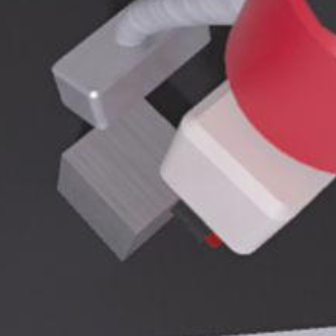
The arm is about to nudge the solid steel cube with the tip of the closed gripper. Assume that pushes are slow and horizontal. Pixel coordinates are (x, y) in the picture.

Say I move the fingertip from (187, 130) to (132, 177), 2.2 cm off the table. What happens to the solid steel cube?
It slides along with almost no turn.
